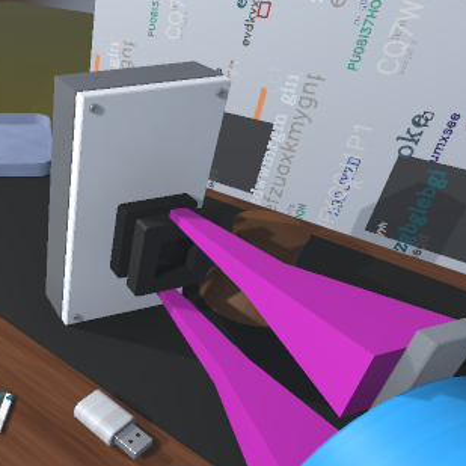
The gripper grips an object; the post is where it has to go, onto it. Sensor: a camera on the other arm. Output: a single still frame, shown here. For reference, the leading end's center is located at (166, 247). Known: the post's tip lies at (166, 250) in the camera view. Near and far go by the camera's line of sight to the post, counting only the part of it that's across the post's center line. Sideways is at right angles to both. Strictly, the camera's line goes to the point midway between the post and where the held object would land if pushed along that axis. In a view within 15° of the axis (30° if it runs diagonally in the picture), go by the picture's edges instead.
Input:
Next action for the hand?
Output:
It's lined up and straight, so slide it straight on.
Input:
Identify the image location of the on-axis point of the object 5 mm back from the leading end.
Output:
(172, 252)
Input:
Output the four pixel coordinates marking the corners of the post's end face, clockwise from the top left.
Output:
(158, 242), (177, 239), (173, 257), (154, 261)
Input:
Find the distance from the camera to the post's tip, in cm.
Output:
28.4 cm
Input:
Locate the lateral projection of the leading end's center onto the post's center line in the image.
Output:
(166, 250)
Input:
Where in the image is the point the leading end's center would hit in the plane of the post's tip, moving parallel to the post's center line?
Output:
(166, 247)
